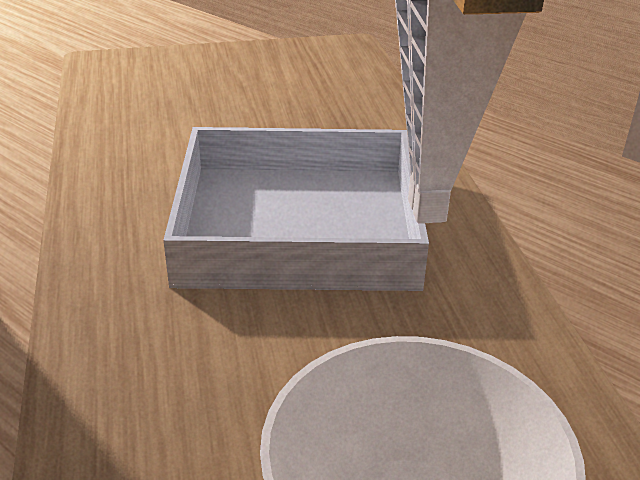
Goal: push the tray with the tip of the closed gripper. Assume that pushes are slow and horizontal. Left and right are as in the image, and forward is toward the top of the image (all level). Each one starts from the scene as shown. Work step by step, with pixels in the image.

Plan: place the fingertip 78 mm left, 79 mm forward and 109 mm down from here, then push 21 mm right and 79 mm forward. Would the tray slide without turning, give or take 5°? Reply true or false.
Center of mass: (298, 210)
Path: (253, 290) to (295, 211)
Looking along the push, its line passes 1 mm left of the center of mass.
That leaves almost no lever to turn it.
Answer: true

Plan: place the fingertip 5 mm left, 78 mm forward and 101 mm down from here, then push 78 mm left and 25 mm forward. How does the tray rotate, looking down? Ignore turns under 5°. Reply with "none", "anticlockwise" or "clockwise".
Center of mass: (298, 210)
Path: (384, 282) to (247, 254)
Looking along the push, its line passes 66 mm left of the center of mass.
Pushing on the left turns it clockwise.
Answer: clockwise

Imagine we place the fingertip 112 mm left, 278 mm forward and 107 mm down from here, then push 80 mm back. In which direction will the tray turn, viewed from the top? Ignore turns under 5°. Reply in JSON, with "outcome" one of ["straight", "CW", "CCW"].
Center of mass: (298, 210)
Path: (226, 120) to (216, 176)
Looking along the push, its line passes 56 mm right of the center of mass.
Pushing on the right turns it counterclockwise.
Answer: {"outcome": "CCW"}

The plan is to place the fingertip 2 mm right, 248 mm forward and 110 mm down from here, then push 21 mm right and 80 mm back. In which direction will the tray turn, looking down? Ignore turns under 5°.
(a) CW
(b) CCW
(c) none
Center of mass: (298, 210)
Path: (378, 145) to (417, 207)
Looking along the push, its line passes 76 mm left of the center of mass.
Pushing on the left turns it clockwise.
Answer: a

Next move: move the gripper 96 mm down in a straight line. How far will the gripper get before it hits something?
Path of the gripper's tip: (426, 210) to (407, 378)
Height above the table: 122 mm to 26 mm
After 70 mm, a finger hits the bowl at (424, 340).
Answer: About 70 mm

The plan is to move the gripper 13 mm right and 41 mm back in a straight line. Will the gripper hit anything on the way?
Path of the gripper's tip: (426, 210) to (476, 275)
Height above the table: 122 mm to 122 mm
Nothing is in the way.
Answer: No

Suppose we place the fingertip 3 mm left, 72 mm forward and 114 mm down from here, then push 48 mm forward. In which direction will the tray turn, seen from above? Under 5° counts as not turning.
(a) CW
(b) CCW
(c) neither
Center of mass: (298, 210)
Path: (387, 307) to (381, 255)
Looking along the push, its line passes 51 mm right of the center of mass.
Pushing on the right turns it counterclockwise.
Answer: b
